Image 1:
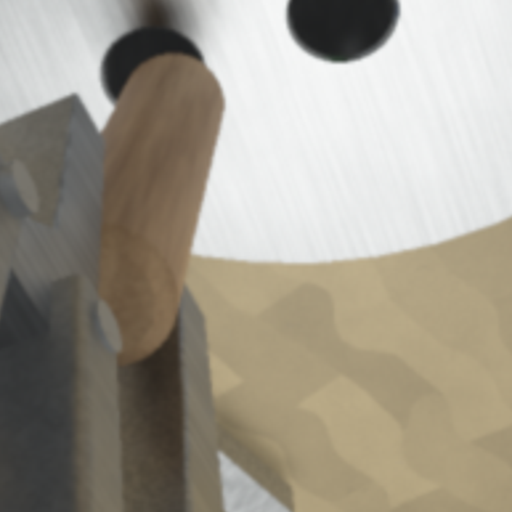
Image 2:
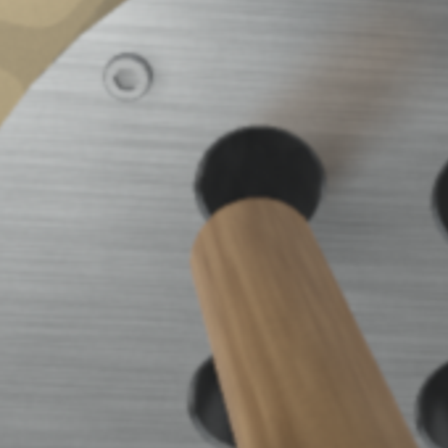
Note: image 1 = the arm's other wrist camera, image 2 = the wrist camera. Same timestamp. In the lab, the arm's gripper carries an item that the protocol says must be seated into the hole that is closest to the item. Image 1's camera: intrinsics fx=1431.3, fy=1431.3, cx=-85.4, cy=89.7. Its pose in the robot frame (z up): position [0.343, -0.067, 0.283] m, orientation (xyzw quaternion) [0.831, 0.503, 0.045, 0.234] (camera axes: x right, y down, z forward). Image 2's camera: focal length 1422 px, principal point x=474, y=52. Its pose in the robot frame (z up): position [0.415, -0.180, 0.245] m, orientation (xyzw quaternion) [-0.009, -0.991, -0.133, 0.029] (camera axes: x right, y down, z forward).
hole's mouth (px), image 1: x=153, y=75
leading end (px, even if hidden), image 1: x=175, y=100
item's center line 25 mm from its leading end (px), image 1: x=159, y=142
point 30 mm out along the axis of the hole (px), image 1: x=150, y=162
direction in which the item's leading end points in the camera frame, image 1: [0.26, -0.23, 0.94]
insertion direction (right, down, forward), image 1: [0.16, -0.43, 0.89]
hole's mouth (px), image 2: x=260, y=188
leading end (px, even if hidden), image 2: x=251, y=251
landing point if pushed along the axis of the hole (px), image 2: x=260, y=214
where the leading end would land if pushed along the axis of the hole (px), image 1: x=175, y=67
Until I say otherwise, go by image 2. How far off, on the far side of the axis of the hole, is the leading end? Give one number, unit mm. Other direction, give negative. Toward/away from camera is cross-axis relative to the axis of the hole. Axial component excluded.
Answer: 3.7
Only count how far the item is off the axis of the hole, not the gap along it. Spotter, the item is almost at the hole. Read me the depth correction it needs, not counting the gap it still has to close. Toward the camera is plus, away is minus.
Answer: +3.7 mm
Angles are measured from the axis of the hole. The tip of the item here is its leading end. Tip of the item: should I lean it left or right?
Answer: Right.
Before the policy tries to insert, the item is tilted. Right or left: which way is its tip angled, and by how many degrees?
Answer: Left, 13 degrees
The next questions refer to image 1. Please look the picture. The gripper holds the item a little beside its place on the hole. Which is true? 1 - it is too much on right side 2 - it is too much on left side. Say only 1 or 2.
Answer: 1
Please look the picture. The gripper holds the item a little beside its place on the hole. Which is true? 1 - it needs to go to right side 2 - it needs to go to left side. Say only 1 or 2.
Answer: 2
